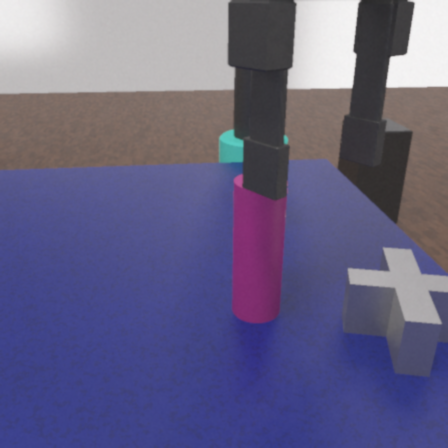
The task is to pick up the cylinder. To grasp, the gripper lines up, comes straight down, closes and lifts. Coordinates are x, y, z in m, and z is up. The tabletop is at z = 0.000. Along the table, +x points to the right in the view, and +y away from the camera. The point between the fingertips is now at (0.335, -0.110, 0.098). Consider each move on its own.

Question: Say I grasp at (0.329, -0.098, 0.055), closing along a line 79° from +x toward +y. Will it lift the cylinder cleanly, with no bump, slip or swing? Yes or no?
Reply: No

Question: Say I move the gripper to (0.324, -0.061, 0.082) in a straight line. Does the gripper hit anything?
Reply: Yes
